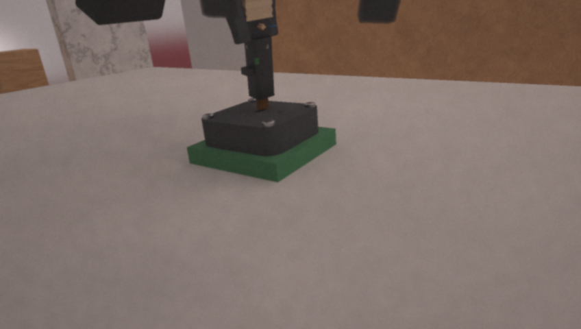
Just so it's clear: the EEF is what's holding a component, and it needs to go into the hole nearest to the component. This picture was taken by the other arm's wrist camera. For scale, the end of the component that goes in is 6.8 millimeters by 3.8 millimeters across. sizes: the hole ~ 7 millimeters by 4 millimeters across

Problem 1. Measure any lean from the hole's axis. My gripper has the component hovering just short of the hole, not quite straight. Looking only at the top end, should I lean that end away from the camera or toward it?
Away from the camera.

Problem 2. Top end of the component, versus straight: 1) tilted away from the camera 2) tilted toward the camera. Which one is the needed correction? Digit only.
1

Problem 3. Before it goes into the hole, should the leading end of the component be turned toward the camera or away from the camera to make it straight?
toward

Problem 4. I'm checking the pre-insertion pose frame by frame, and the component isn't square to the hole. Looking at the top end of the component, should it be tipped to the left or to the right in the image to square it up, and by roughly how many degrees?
To the left, about 2°

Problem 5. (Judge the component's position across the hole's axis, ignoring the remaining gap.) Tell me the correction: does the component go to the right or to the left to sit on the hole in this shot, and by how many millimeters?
To the left, 1.3 millimeters

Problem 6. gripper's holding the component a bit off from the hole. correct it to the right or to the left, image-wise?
to the left
